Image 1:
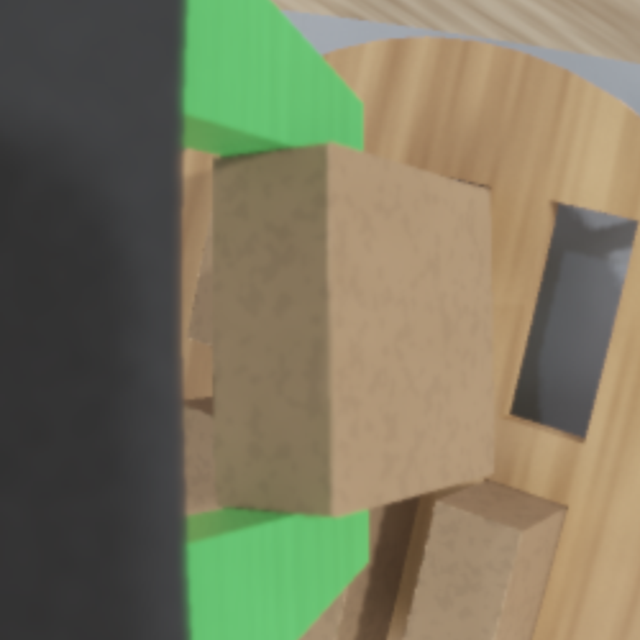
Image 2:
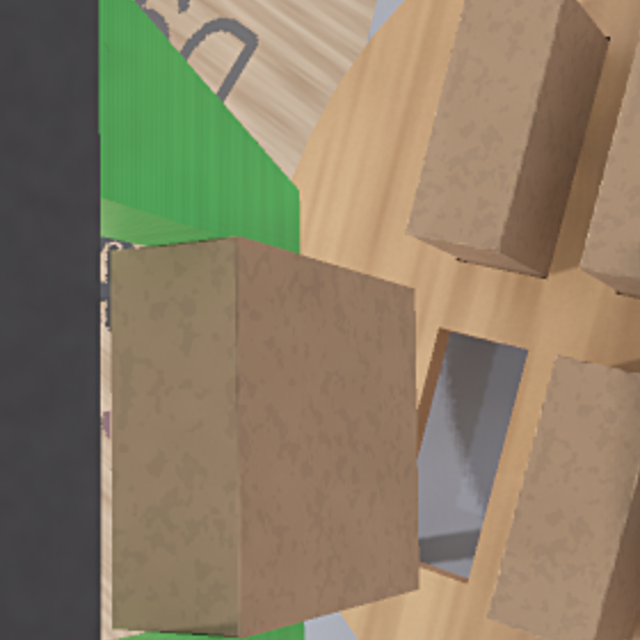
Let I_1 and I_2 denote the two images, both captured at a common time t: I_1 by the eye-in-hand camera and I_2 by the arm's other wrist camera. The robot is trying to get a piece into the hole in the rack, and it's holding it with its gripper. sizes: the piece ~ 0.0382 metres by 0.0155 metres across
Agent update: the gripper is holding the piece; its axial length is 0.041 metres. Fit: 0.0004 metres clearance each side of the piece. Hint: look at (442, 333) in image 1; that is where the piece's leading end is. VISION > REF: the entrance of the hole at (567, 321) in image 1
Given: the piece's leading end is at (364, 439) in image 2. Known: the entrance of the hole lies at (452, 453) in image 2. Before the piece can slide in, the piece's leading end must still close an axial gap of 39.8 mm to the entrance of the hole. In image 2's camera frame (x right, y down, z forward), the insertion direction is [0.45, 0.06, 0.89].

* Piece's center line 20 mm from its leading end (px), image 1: (368, 332)
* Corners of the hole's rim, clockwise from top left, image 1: (549, 199), (638, 220), (584, 444), (498, 417)
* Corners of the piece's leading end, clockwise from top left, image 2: (310, 297), (415, 288), (420, 589), (314, 584)
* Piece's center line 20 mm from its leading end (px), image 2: (283, 438)
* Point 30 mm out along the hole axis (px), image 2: (366, 447)
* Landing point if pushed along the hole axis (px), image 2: (479, 449)
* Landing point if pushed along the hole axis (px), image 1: (541, 325)
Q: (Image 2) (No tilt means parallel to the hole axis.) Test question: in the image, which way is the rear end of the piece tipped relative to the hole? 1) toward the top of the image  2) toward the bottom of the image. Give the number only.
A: 2
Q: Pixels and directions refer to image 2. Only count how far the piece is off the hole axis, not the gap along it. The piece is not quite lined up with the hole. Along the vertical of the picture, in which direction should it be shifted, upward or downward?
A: Downward
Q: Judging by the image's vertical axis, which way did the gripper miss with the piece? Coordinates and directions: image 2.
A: Up
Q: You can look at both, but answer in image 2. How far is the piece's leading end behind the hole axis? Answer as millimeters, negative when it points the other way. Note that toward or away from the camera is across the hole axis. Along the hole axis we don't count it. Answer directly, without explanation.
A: -4.7
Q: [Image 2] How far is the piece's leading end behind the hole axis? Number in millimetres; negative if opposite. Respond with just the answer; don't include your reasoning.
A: -4.7
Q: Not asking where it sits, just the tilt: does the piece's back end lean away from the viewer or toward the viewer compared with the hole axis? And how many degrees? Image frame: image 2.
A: 1° toward
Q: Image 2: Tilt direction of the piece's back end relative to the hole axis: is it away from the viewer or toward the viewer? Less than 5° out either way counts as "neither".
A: neither
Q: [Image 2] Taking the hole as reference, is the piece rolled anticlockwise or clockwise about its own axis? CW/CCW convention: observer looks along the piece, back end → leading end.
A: Anticlockwise
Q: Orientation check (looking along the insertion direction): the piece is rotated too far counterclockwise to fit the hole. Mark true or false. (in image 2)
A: True
